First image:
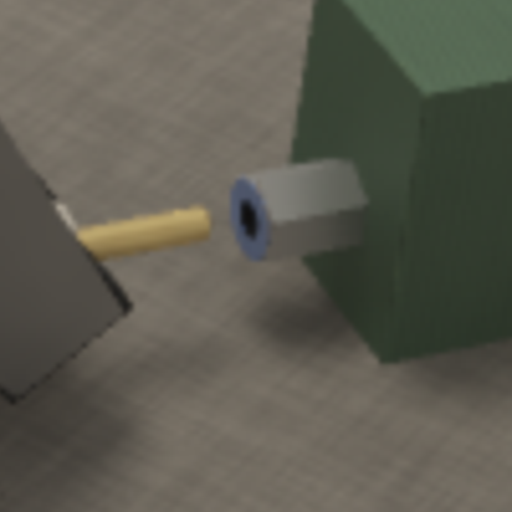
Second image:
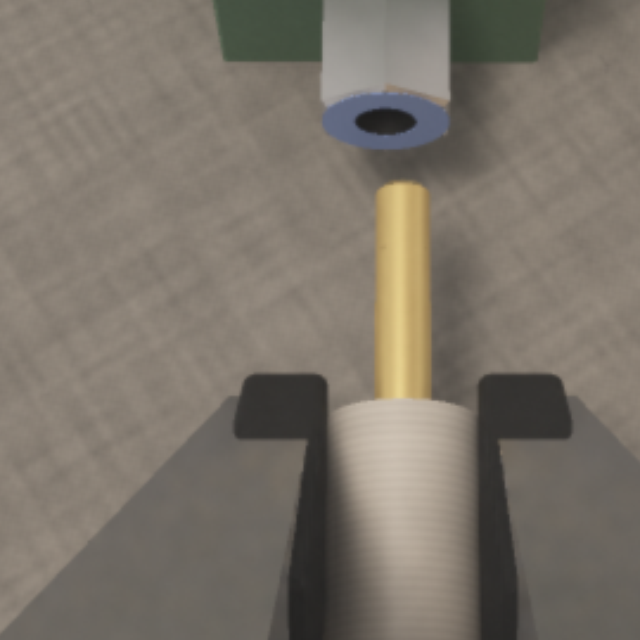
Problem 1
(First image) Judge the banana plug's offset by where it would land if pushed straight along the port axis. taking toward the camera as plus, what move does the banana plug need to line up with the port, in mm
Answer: -2.1 mm
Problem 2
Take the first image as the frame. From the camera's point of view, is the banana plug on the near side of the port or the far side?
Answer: The near side.
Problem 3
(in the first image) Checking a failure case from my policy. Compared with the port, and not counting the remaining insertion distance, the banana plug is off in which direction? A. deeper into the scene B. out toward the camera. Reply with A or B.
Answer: B
